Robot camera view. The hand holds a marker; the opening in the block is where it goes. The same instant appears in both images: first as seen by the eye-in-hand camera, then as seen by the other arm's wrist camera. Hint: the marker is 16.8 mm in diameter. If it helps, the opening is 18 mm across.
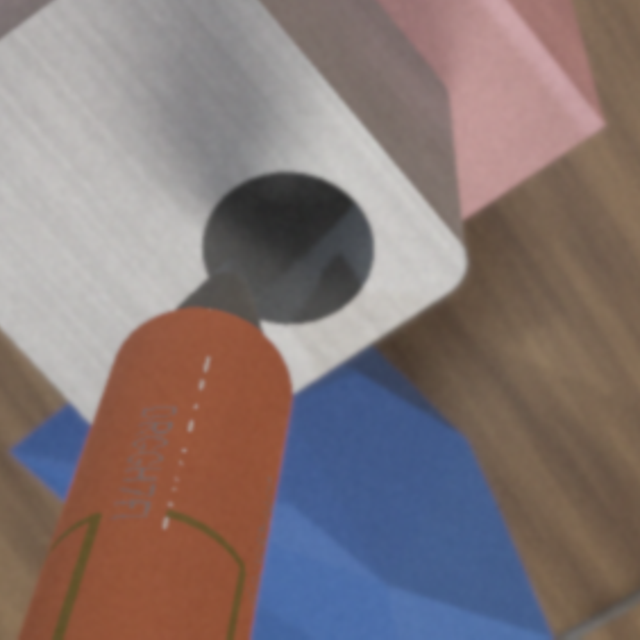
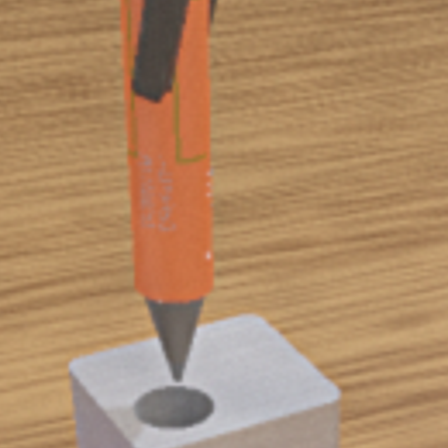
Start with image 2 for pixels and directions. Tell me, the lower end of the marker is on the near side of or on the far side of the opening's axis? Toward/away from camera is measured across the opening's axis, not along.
Far side
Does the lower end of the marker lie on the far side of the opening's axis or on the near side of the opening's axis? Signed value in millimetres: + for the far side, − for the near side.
5.4
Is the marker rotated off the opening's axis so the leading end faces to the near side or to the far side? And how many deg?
Near side, 3 degrees
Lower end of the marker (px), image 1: (233, 266)
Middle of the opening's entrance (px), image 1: (288, 249)
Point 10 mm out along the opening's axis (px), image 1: (284, 298)
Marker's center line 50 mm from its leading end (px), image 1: (152, 578)
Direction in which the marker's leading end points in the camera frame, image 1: [0.07, -0.33, 0.94]
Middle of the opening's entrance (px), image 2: (173, 407)
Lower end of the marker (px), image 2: (177, 381)
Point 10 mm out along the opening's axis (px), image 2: (171, 368)
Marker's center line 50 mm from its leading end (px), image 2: (169, 161)
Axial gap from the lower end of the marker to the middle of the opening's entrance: 3.4 mm
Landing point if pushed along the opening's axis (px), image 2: (178, 394)
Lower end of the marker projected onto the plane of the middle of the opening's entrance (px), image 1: (235, 250)
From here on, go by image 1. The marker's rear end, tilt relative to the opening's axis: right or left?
Left
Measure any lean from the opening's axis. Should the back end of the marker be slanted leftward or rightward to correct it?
It should be slanted rightward.
